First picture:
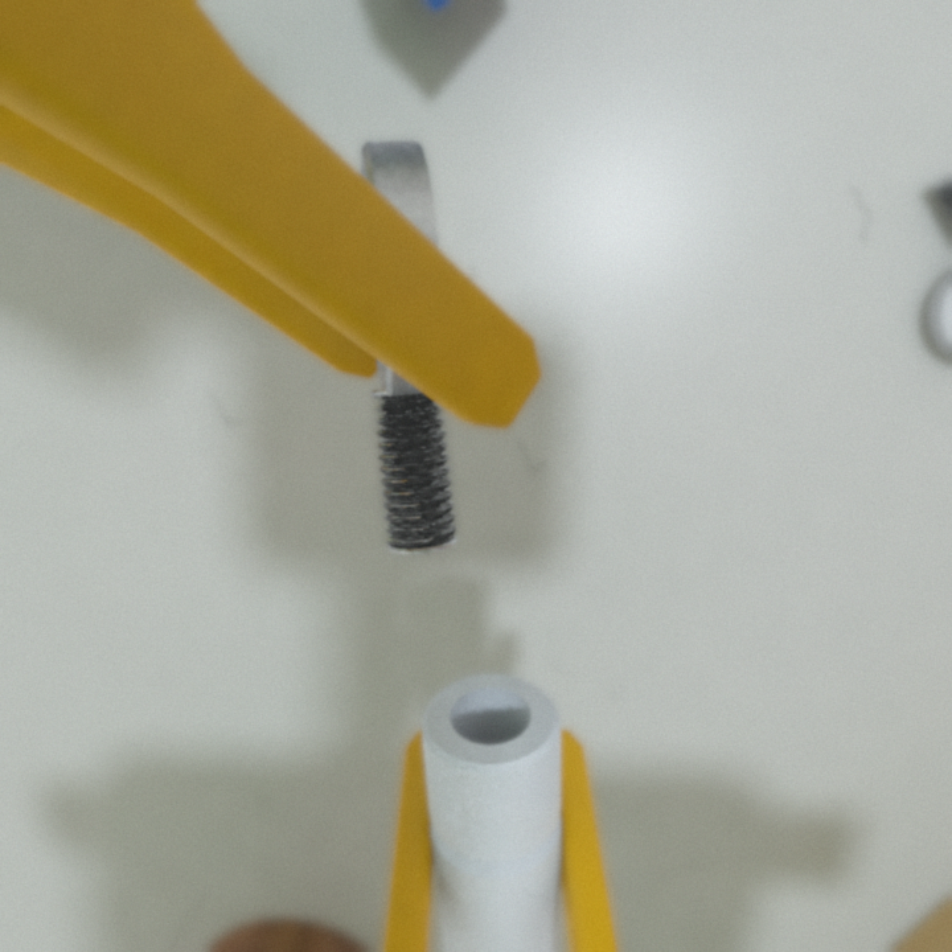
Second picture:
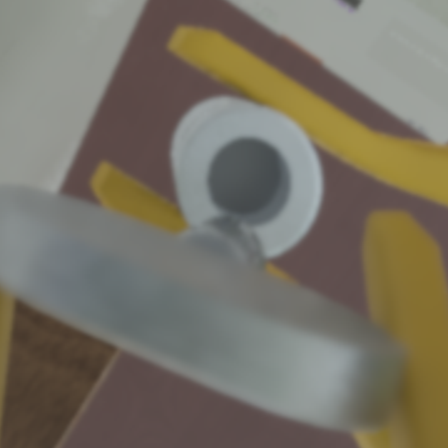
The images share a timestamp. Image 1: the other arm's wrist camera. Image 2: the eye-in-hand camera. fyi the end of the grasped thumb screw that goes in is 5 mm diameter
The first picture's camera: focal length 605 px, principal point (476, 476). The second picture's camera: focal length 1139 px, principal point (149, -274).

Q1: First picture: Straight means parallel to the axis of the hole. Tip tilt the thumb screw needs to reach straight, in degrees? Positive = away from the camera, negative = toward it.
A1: +10°
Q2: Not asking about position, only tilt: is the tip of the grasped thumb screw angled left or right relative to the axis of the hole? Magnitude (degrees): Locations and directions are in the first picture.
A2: right, 1 degree
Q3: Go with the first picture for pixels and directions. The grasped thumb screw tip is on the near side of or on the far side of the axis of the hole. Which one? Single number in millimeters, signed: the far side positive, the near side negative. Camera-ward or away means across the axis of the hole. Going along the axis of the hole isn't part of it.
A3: 0.8
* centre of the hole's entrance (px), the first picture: (490, 714)
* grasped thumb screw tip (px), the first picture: (422, 544)
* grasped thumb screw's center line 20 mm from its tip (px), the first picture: (391, 233)
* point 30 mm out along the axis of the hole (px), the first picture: (470, 292)
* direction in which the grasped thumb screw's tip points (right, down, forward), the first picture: [0.08, 0.98, 0.17]
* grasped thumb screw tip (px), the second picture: (225, 261)
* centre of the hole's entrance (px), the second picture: (249, 181)
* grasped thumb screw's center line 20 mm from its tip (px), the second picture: (174, 306)
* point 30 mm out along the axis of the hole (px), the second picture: (299, 240)
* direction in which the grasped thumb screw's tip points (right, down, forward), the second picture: [0.17, 0.34, 0.93]
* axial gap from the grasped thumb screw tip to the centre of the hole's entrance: 13.9 mm
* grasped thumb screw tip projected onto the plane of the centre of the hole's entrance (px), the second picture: (214, 230)
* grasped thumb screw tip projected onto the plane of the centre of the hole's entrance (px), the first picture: (436, 711)
